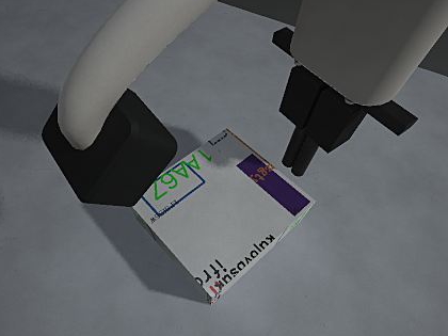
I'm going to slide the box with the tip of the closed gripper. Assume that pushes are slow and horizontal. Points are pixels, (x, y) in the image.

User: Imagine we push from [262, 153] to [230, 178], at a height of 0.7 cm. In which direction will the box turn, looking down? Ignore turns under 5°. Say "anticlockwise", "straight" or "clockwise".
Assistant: anticlockwise
